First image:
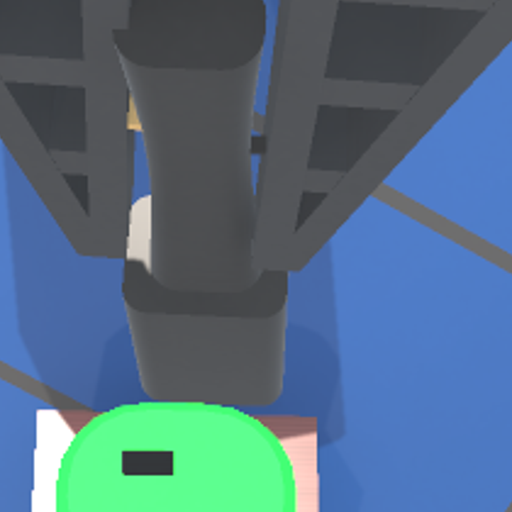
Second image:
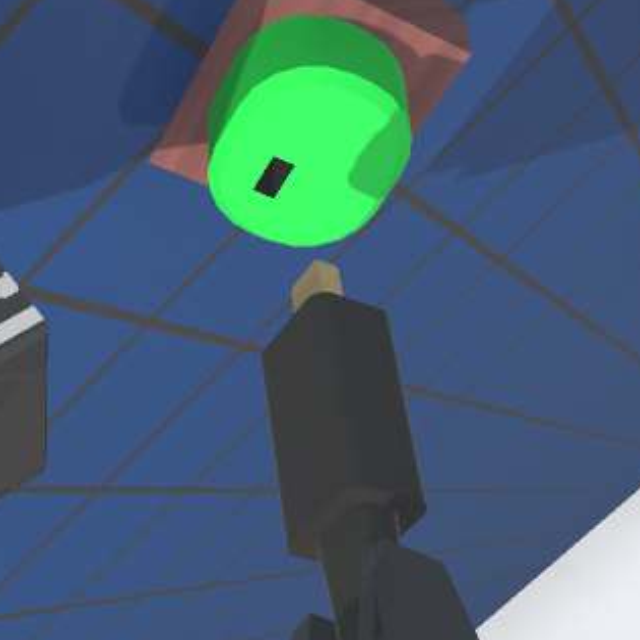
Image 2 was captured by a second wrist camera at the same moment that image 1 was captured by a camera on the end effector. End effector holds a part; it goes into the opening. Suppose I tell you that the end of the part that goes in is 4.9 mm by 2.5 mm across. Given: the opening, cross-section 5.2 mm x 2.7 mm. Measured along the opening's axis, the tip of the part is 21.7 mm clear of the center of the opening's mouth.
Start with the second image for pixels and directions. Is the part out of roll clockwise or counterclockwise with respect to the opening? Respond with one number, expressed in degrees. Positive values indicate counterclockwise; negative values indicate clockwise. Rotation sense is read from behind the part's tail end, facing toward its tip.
-2.8

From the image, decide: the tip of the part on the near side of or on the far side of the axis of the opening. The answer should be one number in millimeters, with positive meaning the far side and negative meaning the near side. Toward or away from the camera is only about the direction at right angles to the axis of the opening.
-5.0

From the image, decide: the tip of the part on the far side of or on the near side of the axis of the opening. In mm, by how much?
Near side, 5.0 mm

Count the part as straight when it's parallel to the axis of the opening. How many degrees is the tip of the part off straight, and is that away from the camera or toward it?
6.1°, toward the camera

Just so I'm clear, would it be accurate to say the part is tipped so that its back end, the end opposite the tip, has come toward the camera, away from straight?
No

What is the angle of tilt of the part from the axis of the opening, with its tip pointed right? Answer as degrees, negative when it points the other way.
-4.8

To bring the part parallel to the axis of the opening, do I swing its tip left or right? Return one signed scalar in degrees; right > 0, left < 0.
4.8
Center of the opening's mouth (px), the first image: (148, 462)
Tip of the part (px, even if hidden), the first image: (215, 380)
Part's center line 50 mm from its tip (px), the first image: (197, 137)
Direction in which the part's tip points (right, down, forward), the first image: [0.06, 0.31, 0.95]
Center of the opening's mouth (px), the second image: (273, 177)
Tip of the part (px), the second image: (313, 275)
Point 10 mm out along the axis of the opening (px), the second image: (276, 237)
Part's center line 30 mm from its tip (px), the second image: (356, 528)
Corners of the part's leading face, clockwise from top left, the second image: (315, 259), (333, 265), (311, 292), (293, 286)
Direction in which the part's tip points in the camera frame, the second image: [-0.15, -0.85, 0.50]
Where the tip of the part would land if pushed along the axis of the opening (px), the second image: (305, 139)
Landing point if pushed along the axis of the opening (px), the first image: (209, 470)

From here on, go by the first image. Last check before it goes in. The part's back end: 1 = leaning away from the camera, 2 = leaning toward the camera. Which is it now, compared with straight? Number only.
2
